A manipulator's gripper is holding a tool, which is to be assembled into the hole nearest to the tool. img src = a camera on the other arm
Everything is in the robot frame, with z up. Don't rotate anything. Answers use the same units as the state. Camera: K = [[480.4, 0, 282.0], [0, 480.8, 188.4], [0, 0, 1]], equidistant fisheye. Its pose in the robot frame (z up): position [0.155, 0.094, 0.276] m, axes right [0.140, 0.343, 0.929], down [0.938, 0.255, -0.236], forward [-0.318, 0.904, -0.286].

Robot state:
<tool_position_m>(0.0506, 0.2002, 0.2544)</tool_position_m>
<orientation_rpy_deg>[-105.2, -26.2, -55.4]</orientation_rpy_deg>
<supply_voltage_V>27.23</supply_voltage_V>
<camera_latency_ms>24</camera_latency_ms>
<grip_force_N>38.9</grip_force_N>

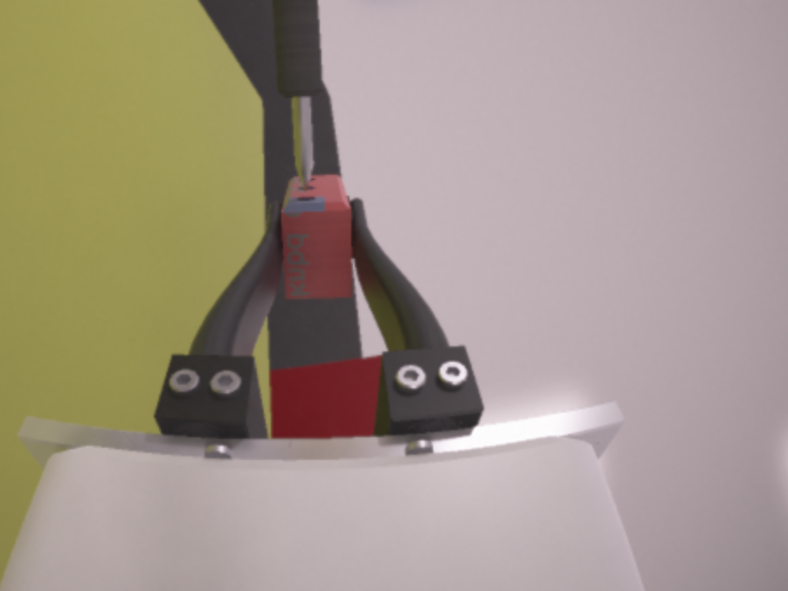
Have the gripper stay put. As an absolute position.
(0.0506, 0.2002, 0.2544)
